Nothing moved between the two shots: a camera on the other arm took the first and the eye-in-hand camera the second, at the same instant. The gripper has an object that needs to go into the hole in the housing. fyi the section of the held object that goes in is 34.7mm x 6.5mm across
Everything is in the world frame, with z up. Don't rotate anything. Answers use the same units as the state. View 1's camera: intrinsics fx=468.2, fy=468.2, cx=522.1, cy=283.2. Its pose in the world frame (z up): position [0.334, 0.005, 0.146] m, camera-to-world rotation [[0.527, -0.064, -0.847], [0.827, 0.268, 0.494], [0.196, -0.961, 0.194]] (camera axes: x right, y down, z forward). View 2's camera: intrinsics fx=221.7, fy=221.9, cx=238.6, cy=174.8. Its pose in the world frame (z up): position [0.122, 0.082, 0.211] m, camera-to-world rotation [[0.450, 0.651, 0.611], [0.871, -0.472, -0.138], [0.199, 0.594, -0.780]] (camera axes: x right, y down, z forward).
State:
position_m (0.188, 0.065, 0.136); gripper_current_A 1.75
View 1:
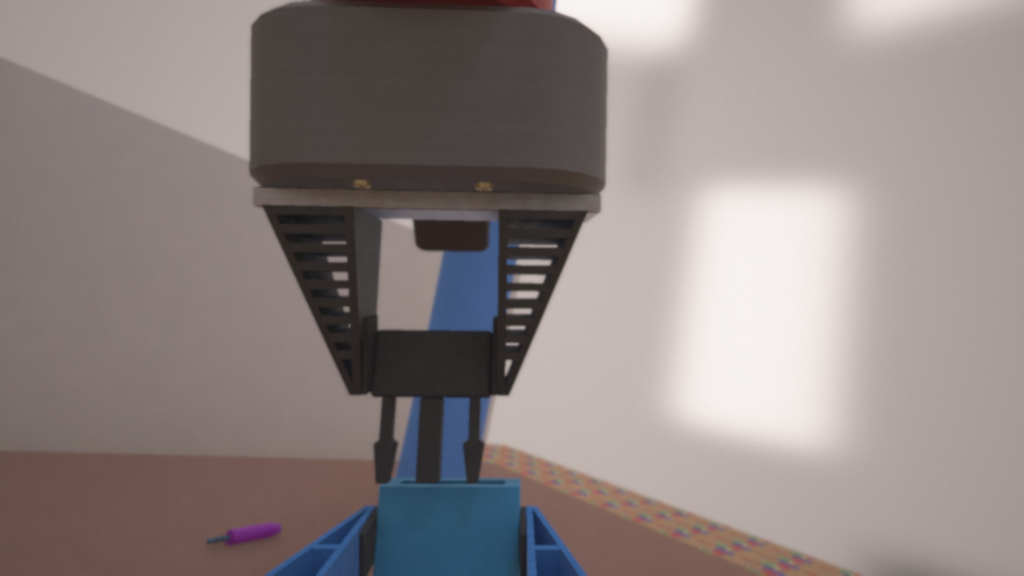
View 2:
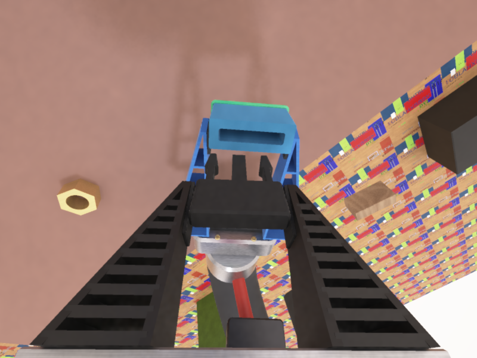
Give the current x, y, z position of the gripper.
(0.188, 0.065, 0.136)
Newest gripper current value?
1.75 A
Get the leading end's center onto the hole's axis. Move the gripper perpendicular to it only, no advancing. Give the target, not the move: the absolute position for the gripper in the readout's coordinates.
(0.180, 0.077, 0.137)
